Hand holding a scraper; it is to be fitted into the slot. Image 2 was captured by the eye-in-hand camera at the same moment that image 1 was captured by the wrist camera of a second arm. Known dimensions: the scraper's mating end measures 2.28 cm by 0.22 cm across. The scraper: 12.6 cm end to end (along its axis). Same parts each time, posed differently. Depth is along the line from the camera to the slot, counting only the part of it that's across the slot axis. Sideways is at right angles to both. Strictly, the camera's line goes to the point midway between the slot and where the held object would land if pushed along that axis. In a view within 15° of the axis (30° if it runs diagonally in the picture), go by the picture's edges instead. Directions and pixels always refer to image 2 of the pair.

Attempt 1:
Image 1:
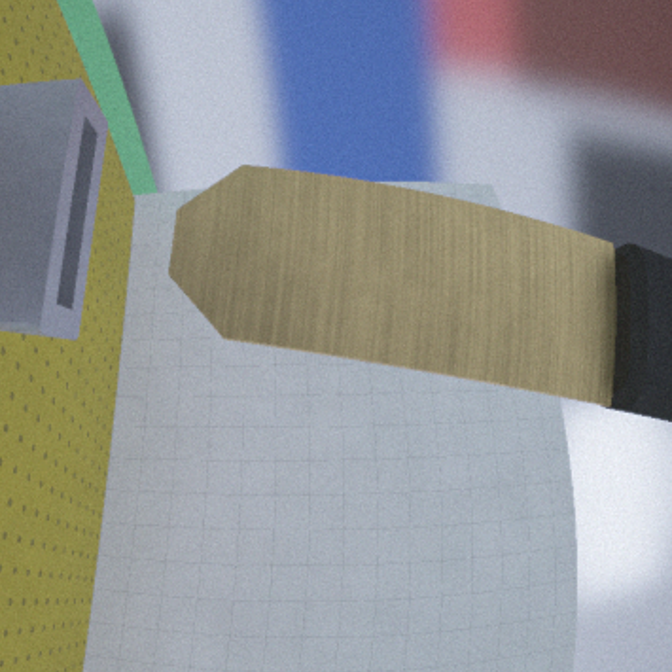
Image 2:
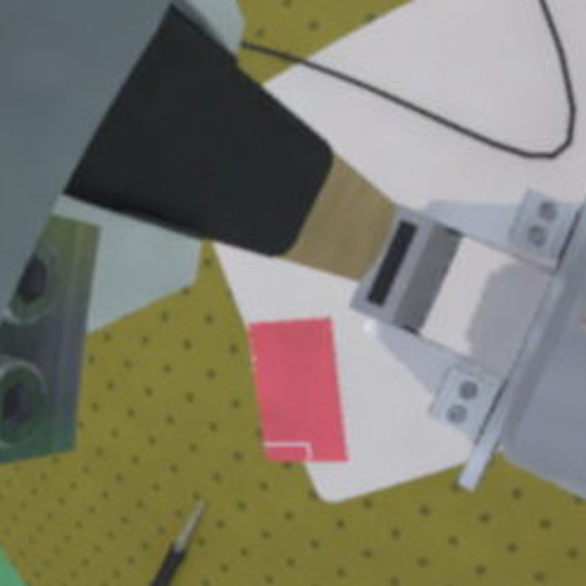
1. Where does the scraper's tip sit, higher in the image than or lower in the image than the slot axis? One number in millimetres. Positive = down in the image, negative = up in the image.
-3.3

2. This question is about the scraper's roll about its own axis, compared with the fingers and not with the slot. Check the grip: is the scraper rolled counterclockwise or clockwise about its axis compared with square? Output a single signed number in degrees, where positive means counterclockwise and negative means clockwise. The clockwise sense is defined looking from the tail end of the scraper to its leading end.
-19
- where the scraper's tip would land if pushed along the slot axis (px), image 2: (394, 252)
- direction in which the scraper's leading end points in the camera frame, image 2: [0.27, 0.05, 0.96]

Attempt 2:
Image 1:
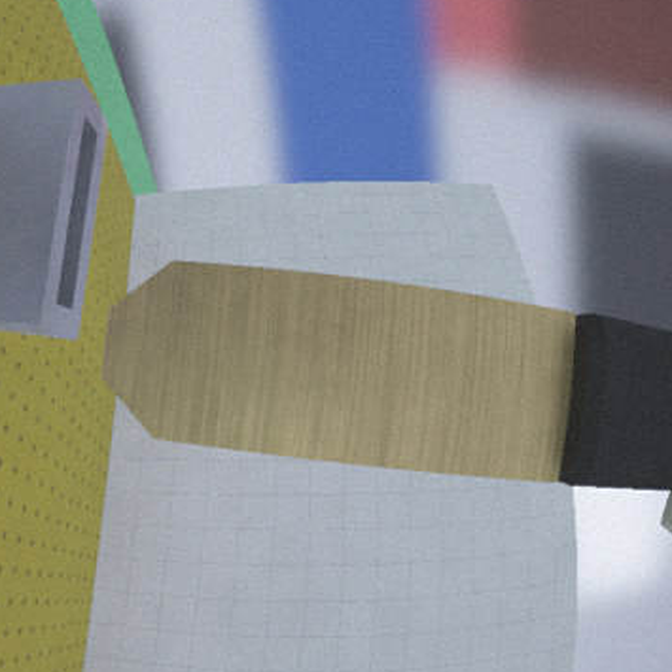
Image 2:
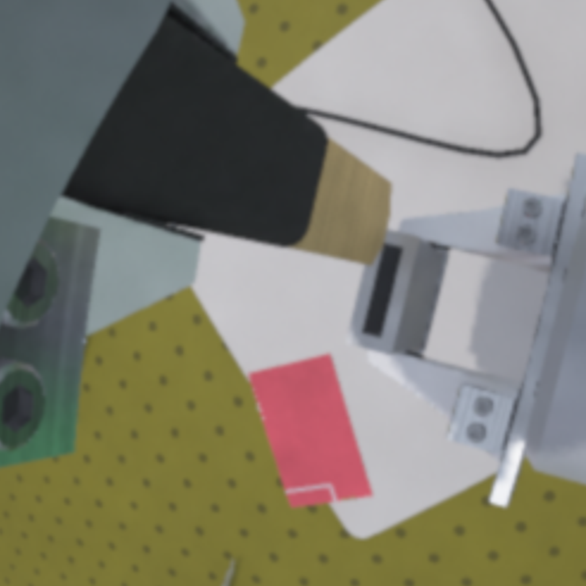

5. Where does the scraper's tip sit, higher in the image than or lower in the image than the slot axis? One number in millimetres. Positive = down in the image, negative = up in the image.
-16.9

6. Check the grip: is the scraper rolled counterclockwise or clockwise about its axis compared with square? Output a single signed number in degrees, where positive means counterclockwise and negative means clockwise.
-6
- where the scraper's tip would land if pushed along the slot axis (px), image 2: (390, 230)
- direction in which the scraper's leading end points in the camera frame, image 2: [0.28, 0.00, 0.96]
